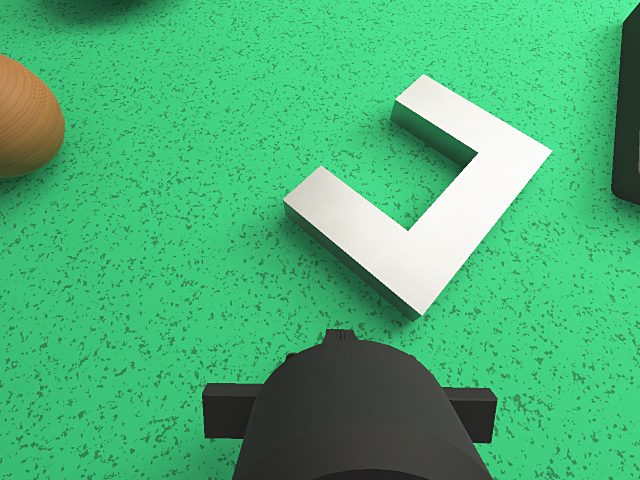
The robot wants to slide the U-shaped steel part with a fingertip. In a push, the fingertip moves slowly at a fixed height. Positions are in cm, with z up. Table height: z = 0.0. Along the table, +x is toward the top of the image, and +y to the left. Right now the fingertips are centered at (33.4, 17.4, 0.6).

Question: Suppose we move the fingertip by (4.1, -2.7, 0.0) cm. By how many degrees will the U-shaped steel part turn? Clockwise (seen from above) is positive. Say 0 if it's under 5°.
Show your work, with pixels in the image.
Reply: The push goes from (339, 333) to (388, 252).
In the image, it goes mostly up.
The center of mass is at (430, 191).
The push's line passes through the center of mass.
Pushing up, through the center of mass, slides it with almost no turn.
Answer: 0

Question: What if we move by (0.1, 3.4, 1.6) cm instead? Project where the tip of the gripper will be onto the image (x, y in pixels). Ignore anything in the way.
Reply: (261, 325)

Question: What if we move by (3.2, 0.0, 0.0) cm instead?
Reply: (337, 267)

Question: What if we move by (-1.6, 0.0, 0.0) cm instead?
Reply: (340, 369)
